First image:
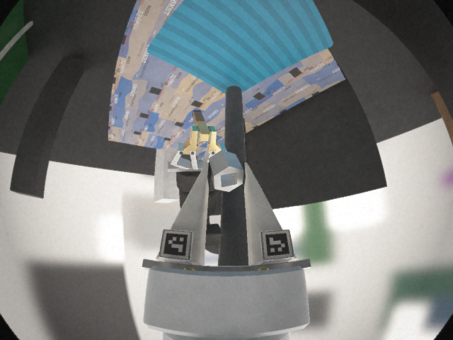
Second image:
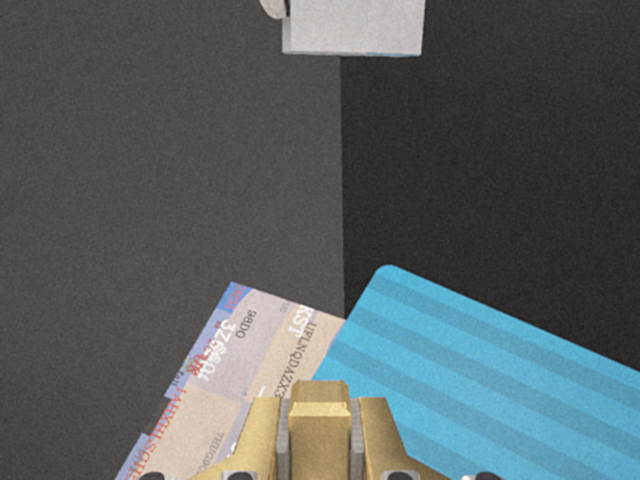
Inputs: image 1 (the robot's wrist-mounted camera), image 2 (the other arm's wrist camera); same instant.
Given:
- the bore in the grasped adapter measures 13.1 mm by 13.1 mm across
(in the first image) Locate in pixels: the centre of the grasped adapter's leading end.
(222, 162)
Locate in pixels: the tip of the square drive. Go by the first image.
(204, 137)
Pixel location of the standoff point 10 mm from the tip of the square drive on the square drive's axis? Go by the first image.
(205, 141)
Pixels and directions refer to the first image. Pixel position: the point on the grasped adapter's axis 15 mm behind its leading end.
(226, 173)
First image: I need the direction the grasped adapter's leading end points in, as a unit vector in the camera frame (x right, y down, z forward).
[-0.26, -0.63, 0.73]
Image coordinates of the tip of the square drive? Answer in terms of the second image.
(320, 390)
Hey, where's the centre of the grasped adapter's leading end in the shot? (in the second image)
(348, 54)
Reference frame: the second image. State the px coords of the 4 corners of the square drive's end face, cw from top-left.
(296, 378), (343, 378), (345, 404), (294, 404)
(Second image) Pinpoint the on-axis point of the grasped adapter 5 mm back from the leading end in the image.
(349, 26)
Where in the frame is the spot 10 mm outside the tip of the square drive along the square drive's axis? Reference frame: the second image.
(320, 347)
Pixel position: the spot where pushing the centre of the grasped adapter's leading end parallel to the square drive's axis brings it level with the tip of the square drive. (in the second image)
(344, 377)
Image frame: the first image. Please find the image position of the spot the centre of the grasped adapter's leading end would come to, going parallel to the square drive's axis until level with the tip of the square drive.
(209, 133)
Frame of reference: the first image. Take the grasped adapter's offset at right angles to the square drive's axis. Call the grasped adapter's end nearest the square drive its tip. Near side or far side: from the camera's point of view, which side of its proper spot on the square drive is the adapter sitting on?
Near side
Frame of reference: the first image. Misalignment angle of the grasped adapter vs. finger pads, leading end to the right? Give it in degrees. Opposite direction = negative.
-15
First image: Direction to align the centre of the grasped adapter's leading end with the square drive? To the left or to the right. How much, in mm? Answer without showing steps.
7 mm left
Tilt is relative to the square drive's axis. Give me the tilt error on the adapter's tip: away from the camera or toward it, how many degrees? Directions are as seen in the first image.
Toward the camera, 5°
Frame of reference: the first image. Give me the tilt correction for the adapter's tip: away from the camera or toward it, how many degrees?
Away from the camera, 5°
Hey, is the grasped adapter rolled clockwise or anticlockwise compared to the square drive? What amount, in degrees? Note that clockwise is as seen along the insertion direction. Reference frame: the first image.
10° anticlockwise
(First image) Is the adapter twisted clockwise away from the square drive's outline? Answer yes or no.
No
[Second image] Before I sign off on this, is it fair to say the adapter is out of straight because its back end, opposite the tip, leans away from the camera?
No
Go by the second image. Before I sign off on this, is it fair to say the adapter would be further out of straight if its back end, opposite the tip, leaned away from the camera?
No
